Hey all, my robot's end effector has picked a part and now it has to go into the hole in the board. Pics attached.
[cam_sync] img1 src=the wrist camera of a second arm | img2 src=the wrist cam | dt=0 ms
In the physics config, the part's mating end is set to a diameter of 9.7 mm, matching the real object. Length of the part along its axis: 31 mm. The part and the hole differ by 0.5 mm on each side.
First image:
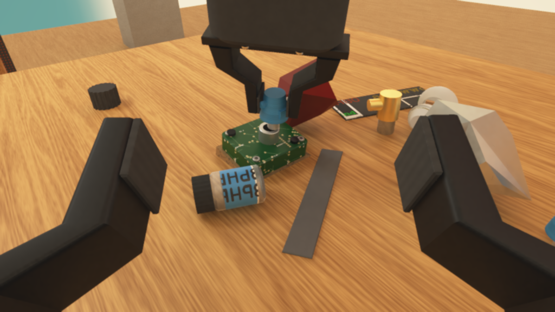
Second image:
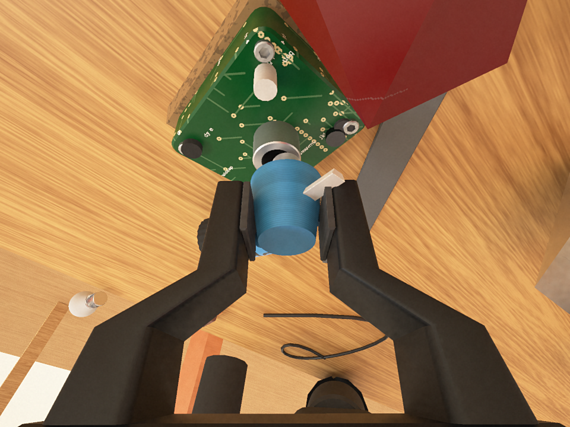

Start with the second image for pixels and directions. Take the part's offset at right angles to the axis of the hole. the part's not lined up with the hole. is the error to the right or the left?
to the right
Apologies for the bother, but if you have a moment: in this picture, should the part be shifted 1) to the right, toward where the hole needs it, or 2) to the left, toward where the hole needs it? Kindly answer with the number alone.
2
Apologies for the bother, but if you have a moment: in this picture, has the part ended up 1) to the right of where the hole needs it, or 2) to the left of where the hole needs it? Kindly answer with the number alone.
1
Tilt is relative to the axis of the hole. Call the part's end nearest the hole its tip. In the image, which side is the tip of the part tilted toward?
Right
